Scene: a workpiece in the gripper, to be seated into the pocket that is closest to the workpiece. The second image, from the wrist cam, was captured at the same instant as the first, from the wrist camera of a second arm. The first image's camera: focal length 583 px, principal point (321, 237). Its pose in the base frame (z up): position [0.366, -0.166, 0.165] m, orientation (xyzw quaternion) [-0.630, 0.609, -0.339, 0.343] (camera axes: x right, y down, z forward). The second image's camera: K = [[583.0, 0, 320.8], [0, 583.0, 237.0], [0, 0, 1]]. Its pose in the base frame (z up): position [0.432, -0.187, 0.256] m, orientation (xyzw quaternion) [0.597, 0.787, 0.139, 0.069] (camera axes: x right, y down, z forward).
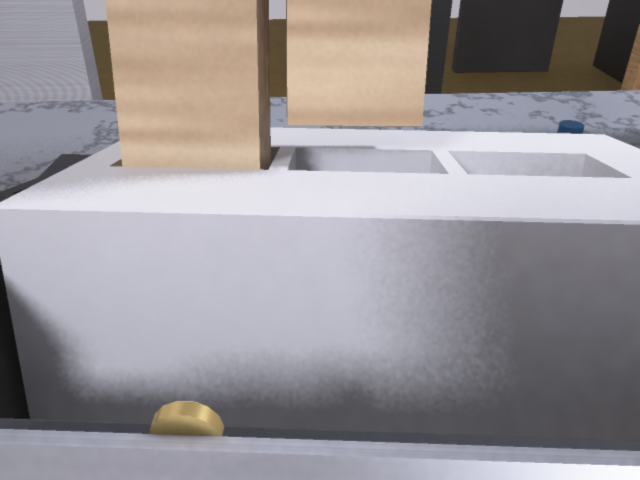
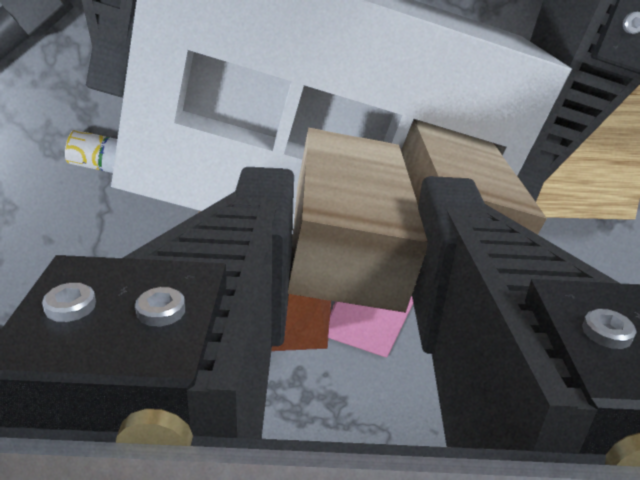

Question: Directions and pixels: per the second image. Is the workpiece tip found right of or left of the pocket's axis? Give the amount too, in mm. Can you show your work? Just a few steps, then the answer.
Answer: Tip at (347, 165), pocket at (342, 135)
Gap along the axis ≈ 5.3 mm
Pushed straight in, it lands at (346, 156)
Its miss has a component of 2.3 px right
Scale that way ≈ 4.55 px/mm
Offset = 2.3 / 4.55 = 0.5 mm
Answer: 0.5 mm right
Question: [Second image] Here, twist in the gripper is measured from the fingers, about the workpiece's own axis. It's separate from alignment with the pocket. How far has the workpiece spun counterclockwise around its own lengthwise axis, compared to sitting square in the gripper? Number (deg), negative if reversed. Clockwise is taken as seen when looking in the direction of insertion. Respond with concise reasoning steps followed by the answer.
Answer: Across its tip, its midline runs from (302, 157) to (390, 173)
Square in the fingers, that would run from (302, 163) to (391, 167)
So it's rolled about 8° clockwise
Answer: -8
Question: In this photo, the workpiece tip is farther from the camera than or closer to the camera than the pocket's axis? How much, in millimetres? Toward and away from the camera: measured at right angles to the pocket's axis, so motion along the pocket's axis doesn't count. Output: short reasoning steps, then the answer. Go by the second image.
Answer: The second image: tip at (347, 165), pocket at (342, 135)
The first image: tip at (350, 119), pocket at (365, 159)
Let g be the gap along the axis, d the offset away from the second image's camera, and s the offset to the right in the second image
s ≈ 0.5 mm
In the second image it looks 6.5 mm out along the axis: 0.34 g + 0.94 d - 0.01 s = 6.5
In the first image it looks 6.0 mm out along the axis: 0.98 g + 0.19 d - 0.09 s = 6.0
Solving: g = 5.2 mm, d = 5.0 mm
Answer: 5.0 mm farther
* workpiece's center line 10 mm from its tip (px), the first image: (352, 50)
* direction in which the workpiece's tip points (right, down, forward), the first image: [-0.02, 0.94, 0.34]
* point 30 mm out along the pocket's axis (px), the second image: (346, 193)
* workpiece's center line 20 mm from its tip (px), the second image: (350, 207)
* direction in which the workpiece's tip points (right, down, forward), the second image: [0.00, -0.49, 0.87]
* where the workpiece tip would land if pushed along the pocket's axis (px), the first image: (348, 153)
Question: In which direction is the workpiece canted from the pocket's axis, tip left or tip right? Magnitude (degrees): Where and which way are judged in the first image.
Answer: 0 degrees
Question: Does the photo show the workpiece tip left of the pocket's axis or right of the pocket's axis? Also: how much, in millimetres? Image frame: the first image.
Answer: 2.5 mm left
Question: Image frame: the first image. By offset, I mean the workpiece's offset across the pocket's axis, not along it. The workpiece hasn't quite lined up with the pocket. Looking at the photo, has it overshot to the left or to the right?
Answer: It has overshot to the left.
